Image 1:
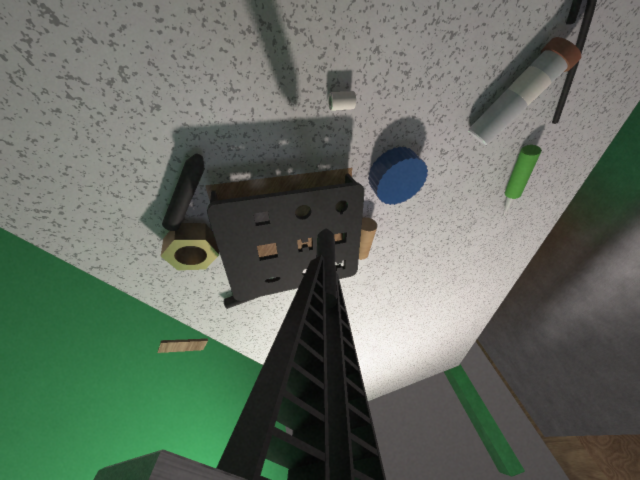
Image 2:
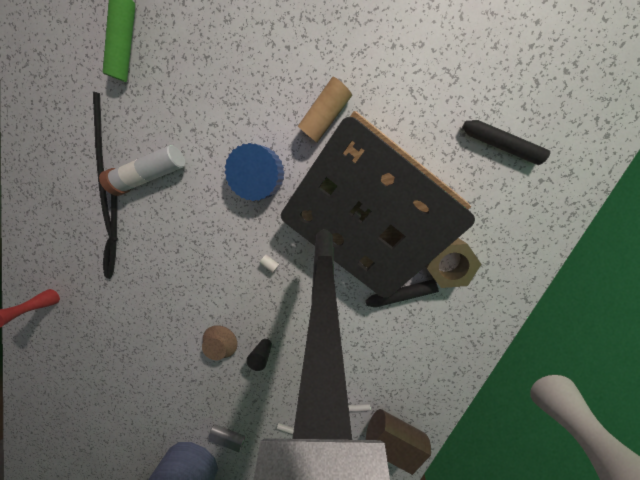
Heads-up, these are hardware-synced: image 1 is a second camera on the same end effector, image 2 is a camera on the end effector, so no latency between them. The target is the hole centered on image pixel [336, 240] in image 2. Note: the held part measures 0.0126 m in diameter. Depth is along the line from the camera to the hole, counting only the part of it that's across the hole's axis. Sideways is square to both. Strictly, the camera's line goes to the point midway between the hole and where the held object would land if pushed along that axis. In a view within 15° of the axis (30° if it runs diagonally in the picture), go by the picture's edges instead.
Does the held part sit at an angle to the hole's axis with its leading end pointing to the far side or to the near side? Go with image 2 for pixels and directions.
near side
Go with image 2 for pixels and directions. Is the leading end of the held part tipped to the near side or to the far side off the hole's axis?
near side
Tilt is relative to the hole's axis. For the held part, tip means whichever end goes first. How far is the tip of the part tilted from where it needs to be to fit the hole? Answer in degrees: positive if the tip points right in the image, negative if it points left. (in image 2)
-16.8°
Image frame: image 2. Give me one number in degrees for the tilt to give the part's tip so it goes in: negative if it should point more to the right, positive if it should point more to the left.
-16.8°
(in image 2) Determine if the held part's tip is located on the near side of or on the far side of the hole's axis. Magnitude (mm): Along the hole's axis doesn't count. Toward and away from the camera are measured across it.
near side, 10.3 mm
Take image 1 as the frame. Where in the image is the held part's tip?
(326, 231)
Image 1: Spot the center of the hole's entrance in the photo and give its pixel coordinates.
(303, 212)
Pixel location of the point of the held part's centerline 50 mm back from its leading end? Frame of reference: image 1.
(325, 277)
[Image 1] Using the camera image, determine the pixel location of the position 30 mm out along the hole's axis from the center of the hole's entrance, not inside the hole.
(313, 233)
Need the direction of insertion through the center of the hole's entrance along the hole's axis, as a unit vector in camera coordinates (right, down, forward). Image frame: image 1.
[-0.28, -0.56, 0.78]
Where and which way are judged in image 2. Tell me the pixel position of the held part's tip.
(324, 232)
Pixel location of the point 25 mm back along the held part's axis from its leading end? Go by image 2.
(324, 252)
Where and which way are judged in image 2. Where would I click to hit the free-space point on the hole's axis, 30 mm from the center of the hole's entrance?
(327, 256)
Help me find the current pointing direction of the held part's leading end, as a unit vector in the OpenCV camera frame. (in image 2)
[0.01, -0.57, 0.82]
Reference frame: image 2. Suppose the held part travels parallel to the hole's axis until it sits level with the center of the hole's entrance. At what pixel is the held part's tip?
(330, 223)
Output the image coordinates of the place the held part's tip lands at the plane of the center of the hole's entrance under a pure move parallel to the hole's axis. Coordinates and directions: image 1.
(319, 219)
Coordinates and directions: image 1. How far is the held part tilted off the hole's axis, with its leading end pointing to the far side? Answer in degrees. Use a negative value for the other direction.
+7.3
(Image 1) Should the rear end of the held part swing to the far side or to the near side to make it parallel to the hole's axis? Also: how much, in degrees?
far side, 7.3°
